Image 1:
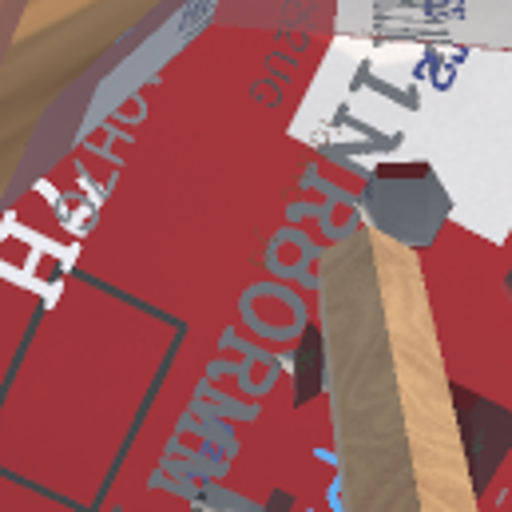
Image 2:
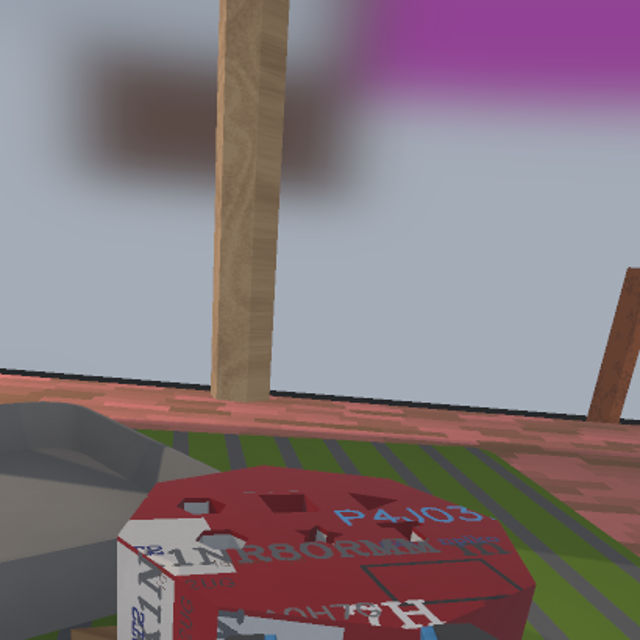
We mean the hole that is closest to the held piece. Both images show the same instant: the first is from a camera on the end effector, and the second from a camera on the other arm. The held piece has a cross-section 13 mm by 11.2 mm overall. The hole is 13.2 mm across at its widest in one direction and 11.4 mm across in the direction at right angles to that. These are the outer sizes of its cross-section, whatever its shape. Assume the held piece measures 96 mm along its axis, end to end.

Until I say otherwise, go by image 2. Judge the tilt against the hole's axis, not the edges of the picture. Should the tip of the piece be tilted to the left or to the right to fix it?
The tip should be tilted to the left.
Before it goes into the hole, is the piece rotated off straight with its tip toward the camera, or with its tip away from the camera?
It's rotated with its tip toward the camera.
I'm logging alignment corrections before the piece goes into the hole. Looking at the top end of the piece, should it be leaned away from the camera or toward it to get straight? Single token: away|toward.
toward
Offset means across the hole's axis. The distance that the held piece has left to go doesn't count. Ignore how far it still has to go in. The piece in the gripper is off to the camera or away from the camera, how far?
To the camera, 4.8 mm.
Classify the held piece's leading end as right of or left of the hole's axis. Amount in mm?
1.6 mm right
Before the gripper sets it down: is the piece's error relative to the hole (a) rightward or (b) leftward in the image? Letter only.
a
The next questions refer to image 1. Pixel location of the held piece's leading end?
x=367, y=279
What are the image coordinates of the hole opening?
x=403, y=206
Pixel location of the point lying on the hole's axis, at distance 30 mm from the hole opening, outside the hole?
x=406, y=284
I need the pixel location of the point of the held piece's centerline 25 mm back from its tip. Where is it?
x=381, y=361
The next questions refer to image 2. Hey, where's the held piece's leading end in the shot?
x=239, y=397
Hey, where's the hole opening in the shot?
x=222, y=539
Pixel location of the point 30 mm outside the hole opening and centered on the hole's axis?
x=230, y=413
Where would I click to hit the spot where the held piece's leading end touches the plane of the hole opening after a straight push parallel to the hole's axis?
x=228, y=547
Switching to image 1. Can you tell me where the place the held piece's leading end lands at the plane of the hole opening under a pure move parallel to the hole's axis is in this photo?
x=368, y=190
